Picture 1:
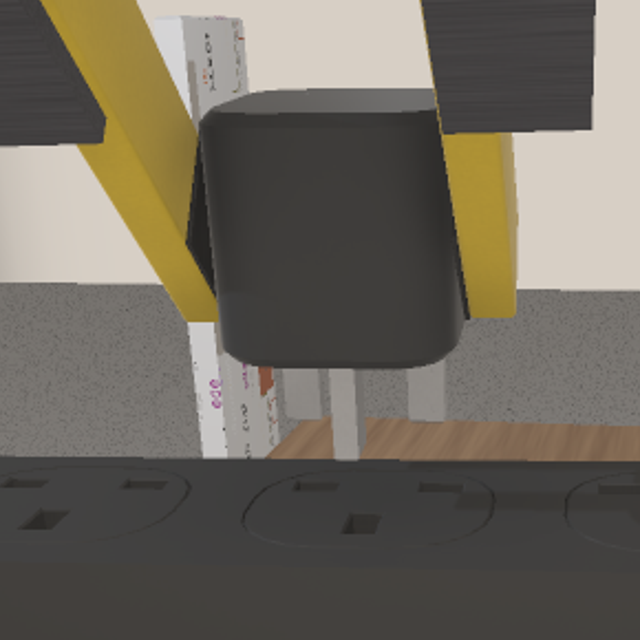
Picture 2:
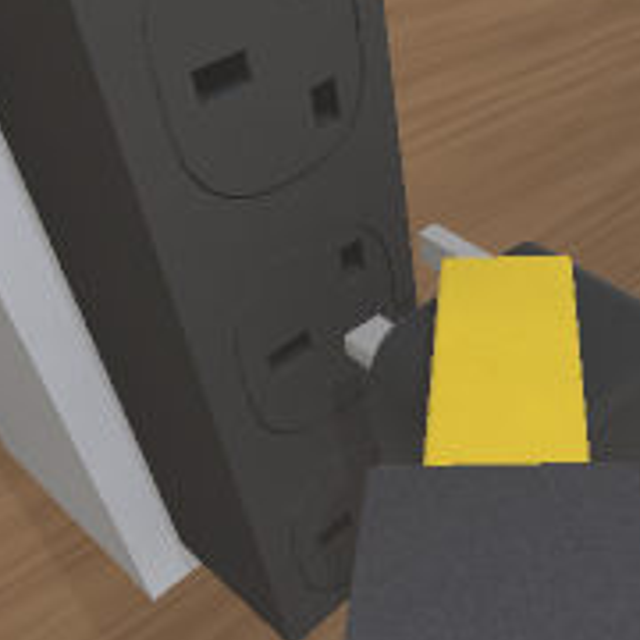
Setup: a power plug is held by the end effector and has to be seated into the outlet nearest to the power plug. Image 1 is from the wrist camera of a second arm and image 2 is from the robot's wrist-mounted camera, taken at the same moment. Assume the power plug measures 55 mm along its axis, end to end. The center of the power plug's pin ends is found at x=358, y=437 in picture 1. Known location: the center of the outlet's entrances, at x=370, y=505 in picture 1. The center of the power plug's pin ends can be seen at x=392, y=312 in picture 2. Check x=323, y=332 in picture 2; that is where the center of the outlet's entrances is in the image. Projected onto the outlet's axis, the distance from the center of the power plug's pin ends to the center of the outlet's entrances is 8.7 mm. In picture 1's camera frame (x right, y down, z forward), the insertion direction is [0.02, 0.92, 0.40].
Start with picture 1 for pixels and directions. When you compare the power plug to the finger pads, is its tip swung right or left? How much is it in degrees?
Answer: 1° left
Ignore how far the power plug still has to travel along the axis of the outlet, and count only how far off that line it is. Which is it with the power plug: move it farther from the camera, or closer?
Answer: Move it closer to the camera, 10.3 mm.
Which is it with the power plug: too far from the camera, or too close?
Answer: Too far from the camera, 10.3 mm.
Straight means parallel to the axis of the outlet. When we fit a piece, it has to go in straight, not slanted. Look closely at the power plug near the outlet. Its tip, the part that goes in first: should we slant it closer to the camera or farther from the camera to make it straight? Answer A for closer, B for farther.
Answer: A
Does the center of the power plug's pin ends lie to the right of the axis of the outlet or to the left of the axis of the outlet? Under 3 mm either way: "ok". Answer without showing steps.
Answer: ok
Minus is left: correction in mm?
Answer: 1.4 mm
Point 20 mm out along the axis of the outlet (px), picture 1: x=363, y=389
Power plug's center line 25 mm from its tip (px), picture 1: x=350, y=292
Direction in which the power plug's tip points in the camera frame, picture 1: [0.01, 0.90, 0.44]
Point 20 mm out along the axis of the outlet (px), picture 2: x=397, y=381
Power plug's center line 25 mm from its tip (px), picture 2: x=489, y=377
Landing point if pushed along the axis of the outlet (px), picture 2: x=360, y=293
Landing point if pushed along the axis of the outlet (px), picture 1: x=361, y=484
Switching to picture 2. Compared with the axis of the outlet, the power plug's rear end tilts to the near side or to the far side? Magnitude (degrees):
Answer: 1° to the near side
